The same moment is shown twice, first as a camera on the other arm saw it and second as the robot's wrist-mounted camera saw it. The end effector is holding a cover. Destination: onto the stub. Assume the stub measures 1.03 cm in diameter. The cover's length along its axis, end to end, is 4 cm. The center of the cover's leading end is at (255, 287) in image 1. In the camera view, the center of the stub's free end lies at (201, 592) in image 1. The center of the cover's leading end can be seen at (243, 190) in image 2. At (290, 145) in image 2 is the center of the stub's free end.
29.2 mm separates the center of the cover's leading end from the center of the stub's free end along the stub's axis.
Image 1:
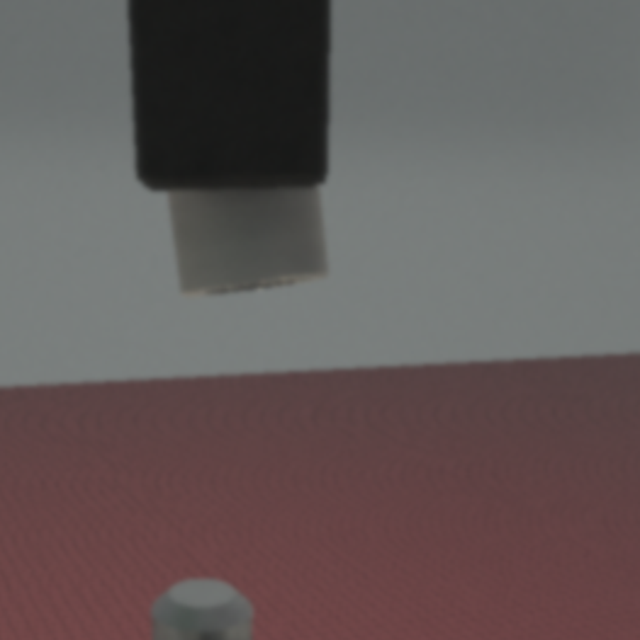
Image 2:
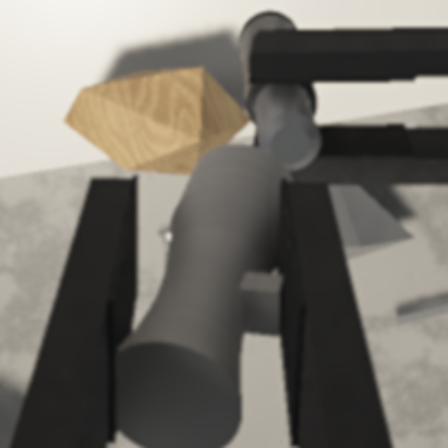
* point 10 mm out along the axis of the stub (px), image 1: (201, 500)
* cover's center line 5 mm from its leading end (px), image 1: (248, 234)
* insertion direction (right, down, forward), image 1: [0.00, 0.92, 0.39]
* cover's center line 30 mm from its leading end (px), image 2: (192, 336)
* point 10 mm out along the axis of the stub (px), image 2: (294, 168)
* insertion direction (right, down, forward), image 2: [0.00, -0.27, 0.96]
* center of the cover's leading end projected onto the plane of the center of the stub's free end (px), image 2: (238, 117)
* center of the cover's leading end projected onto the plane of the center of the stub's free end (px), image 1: (249, 559)
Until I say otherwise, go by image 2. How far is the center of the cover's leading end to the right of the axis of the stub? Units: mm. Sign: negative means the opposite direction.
-8
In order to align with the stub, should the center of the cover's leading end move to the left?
no
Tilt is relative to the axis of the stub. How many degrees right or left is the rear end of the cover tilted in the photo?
13° left.
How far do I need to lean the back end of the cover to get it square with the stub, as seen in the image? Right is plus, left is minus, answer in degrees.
13°
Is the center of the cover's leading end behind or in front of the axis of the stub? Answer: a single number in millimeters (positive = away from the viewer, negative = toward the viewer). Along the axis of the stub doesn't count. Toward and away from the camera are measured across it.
-6
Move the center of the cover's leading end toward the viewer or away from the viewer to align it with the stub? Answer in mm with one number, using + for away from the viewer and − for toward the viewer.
6
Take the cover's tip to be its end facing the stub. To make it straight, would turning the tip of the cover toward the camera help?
No
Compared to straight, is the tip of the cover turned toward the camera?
Yes
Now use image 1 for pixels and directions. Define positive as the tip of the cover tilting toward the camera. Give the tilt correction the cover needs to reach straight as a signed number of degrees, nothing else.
-12
